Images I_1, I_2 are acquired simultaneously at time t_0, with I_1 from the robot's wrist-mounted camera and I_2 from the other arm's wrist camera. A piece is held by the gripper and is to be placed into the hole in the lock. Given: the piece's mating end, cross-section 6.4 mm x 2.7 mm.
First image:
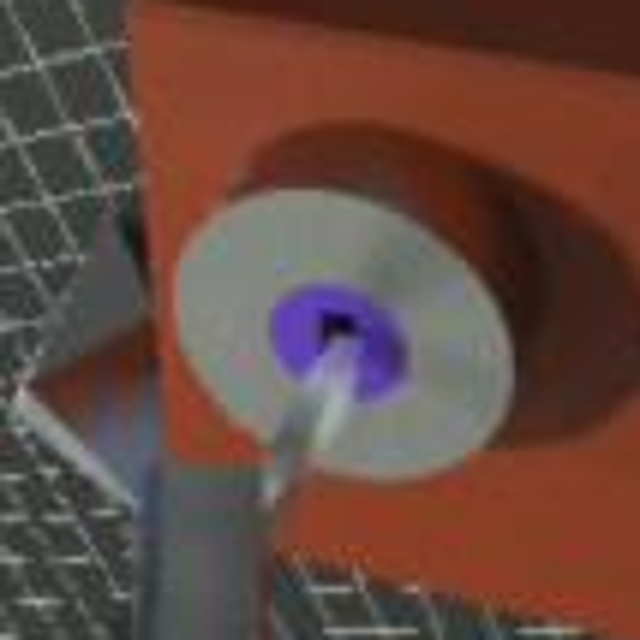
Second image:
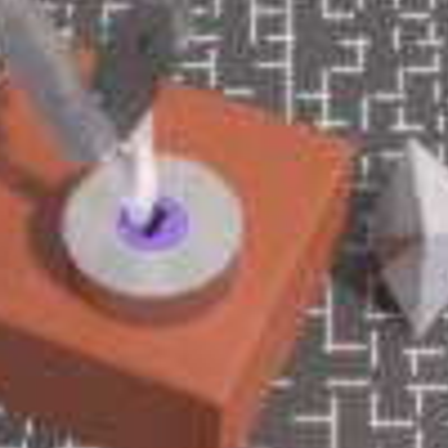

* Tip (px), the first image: x=349, y=346
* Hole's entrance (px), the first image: x=337, y=344
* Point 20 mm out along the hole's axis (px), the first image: x=249, y=499
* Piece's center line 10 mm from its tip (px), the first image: x=307, y=423
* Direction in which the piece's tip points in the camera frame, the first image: [0.38, -0.71, 0.59]
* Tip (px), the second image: x=139, y=219
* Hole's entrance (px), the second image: x=153, y=222
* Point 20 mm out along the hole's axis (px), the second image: x=150, y=146
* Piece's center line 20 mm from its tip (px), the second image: x=135, y=142
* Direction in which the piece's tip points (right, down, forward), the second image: [-0.02, 0.54, 0.84]
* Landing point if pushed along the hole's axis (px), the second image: x=139, y=226
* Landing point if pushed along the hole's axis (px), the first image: x=357, y=332
